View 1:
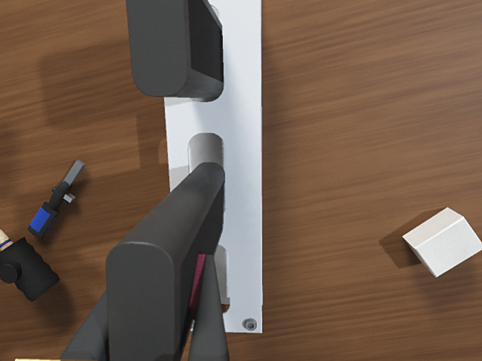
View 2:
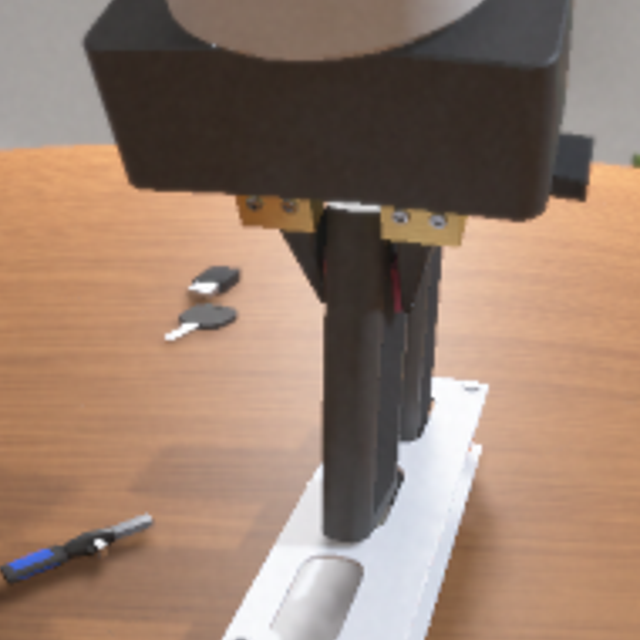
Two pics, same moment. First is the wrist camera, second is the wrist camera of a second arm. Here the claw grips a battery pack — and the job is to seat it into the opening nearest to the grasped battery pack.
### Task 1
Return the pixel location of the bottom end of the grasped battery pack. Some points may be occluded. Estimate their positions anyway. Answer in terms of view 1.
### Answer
(209, 200)

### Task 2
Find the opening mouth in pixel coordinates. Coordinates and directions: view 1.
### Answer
(207, 176)

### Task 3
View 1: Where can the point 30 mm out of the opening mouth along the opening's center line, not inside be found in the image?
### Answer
(194, 193)

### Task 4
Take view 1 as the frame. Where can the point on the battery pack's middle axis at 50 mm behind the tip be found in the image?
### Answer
(184, 245)

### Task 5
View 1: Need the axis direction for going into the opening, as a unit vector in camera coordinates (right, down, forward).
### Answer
[0.07, -0.23, 0.97]

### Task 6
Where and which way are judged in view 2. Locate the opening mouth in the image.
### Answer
(367, 493)

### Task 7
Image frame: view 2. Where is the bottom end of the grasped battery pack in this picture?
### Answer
(360, 508)

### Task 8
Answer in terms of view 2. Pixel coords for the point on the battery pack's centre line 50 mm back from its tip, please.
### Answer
(366, 341)

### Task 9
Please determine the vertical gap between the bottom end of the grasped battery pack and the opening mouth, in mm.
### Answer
1.8 mm

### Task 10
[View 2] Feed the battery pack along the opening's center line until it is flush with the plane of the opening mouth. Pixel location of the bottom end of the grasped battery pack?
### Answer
(359, 513)

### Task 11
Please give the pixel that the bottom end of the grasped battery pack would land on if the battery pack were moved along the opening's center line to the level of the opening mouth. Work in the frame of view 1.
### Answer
(209, 199)

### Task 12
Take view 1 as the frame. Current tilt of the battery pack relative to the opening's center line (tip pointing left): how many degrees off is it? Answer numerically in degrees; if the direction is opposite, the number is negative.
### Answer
0.0

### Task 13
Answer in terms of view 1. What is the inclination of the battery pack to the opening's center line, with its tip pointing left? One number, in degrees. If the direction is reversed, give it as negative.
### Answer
0.0

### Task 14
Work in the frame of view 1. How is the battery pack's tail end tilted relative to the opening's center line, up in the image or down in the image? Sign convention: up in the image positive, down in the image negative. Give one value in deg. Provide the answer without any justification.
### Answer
0.0

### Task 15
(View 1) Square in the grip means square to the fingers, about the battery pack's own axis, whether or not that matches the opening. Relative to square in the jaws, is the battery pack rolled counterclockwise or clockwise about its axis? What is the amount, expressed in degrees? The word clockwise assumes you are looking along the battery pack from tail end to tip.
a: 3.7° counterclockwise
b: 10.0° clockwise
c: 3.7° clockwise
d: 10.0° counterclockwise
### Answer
c

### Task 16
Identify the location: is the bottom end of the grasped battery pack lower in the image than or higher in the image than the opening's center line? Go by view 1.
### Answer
lower

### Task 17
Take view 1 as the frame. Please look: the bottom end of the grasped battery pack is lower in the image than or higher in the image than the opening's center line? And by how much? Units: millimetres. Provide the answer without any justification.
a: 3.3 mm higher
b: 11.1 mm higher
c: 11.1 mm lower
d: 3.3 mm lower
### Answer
c

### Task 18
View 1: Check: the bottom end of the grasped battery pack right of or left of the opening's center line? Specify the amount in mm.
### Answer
right, 0.7 mm

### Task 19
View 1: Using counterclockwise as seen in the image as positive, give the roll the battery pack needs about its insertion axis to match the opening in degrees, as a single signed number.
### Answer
3.7

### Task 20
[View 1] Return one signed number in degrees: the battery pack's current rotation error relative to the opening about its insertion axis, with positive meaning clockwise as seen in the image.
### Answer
3.7

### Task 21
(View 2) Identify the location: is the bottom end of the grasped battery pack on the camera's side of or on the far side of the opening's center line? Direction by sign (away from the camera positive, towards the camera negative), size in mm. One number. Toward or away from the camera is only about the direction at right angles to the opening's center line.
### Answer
-11.0

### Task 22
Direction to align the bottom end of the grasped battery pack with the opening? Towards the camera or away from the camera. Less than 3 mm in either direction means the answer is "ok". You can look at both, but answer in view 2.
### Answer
away

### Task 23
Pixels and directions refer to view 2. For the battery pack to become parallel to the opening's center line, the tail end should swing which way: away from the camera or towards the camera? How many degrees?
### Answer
0.0°
